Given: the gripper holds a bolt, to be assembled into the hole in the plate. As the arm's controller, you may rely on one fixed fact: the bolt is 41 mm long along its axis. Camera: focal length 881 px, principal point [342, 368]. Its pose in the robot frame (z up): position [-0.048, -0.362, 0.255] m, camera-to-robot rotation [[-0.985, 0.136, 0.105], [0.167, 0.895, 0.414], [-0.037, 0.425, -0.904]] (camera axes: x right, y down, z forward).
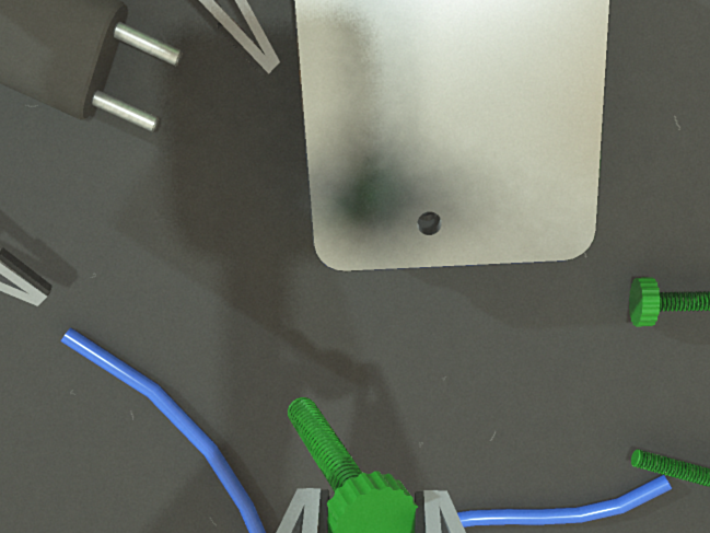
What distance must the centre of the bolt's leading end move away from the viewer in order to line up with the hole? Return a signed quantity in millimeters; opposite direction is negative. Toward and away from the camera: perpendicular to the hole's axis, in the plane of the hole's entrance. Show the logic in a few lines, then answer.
Leading end at [301, 409], hole at [429, 223]
Gap along the axis ≈ 71.4 mm
Pushed straight in, it lands at [322, 286]
Its miss has a component of 63.7 px away from the viewer
Scale that way ≈ 3.62 px/mm
Offset = 63.7 / 3.62 = 17.6 mm
Answer: -17.6
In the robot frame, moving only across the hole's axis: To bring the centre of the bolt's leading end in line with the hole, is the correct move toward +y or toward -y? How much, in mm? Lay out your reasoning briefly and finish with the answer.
Move to the right ≈ 28.2 mm, along [-0.99, 0.16, 0.00]
Move away from the viewer ≈ -17.6 mm, along [0.16, 0.99, 0.00]
y: 28.2 × 0.16 + -17.6 × 0.99 = -12.9 mm
Answer: 12.9 mm -y
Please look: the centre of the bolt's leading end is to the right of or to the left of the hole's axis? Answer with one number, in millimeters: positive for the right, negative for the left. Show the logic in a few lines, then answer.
Leading end at [301, 409], hole at [429, 223]
Gap along the axis ≈ 71.4 mm
Pushed straight in, it lands at [322, 286]
Its miss has a component of 106.2 px to the left
Scale that way ≈ 3.77 px/mm
Offset = 106.2 / 3.77 = 28.2 mm
Answer: -28.2
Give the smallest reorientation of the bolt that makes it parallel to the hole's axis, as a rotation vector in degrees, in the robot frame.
[4, 21, 0]
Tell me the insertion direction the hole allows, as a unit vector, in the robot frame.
[0.00, 0.00, -1.00]
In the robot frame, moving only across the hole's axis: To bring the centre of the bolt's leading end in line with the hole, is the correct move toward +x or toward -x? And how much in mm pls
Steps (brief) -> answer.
Move to the right ≈ 28.2 mm, along [-0.99, 0.16, 0.00]
Move away from the viewer ≈ -17.6 mm, along [0.16, 0.99, 0.00]
x: 28.2 × -0.99 + -17.6 × 0.16 = -30.7 mm
Answer: 30.7 mm -x
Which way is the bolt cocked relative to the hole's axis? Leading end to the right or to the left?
left
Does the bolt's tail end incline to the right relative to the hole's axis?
yes
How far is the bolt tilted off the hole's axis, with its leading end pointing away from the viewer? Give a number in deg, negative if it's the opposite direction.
-1
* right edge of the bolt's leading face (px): [315, 407]
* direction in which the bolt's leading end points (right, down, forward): [-0.33, -0.41, 0.85]
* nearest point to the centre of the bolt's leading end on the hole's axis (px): [449, 328]
